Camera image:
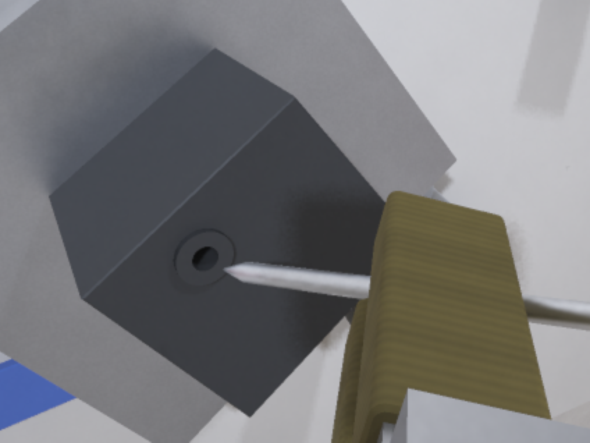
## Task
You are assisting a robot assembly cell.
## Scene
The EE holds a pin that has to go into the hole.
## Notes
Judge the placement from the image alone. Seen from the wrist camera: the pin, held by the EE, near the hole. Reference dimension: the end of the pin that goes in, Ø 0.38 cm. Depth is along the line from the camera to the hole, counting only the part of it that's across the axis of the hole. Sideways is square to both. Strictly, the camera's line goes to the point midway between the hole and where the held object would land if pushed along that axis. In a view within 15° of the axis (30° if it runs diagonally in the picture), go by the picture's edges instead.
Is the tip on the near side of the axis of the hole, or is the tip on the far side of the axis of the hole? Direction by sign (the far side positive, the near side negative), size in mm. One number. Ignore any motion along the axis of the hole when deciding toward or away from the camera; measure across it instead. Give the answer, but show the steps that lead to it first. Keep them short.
Tip at (224, 269), hole at (205, 258)
Gap along the axis ≈ 11.7 mm
Pushed straight in, it lands at (206, 243)
Its miss has a component of 11.8 px to the near side
Scale that way ≈ 4.24 px/mm
Offset = 11.8 / 4.24 = 2.8 mm
So: -2.8
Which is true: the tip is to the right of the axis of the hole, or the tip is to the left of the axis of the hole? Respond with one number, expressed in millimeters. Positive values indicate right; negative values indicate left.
1.8
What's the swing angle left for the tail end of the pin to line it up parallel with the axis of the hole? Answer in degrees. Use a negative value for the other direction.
30
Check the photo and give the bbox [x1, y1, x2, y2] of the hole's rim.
[192, 246, 218, 271]
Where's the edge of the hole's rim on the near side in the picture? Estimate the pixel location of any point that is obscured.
(198, 249)
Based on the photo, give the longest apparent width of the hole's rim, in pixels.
28
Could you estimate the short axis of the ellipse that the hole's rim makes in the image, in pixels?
23
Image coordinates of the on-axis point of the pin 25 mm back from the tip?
(329, 282)
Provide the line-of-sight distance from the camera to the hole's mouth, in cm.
15.2 cm
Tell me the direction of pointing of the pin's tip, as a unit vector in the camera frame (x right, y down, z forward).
[-0.85, 0.03, 0.52]
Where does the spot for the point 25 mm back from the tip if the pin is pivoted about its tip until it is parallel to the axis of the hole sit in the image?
(274, 338)
